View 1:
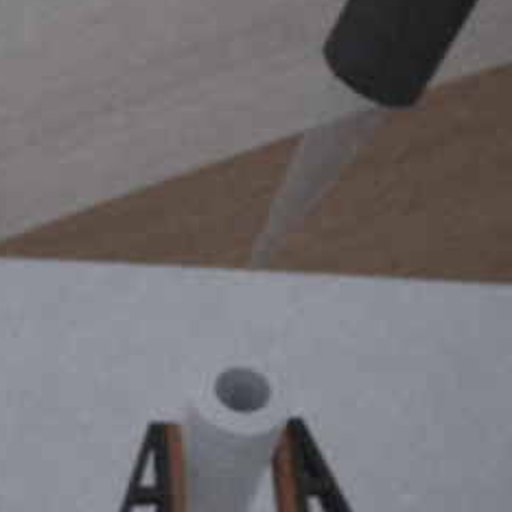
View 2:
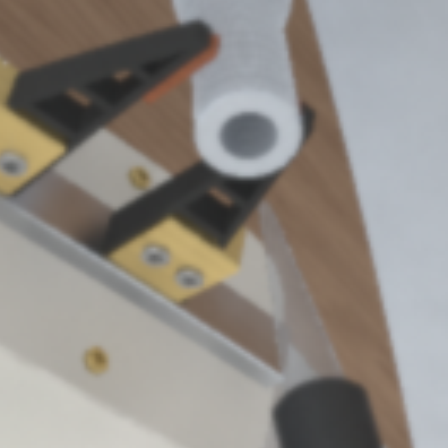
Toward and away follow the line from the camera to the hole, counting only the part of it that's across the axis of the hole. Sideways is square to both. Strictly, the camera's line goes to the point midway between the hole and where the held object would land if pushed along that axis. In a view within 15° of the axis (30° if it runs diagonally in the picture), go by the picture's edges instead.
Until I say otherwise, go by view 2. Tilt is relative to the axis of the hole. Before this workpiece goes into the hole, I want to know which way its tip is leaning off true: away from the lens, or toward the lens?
Toward the lens
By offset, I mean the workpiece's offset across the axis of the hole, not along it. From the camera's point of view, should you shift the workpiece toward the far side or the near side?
The far side
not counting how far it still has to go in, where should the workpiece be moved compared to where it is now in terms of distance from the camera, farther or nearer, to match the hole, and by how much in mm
farther, 3.4 mm
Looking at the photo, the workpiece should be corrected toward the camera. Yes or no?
No
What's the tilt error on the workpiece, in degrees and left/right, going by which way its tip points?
7.9° left
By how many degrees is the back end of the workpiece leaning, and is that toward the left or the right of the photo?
7.9°, toward the right.
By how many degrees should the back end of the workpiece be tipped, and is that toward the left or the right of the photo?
7.9°, toward the left.
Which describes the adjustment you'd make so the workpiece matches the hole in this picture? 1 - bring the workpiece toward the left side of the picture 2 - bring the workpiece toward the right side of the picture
1
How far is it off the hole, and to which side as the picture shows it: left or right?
0.9 mm to the right
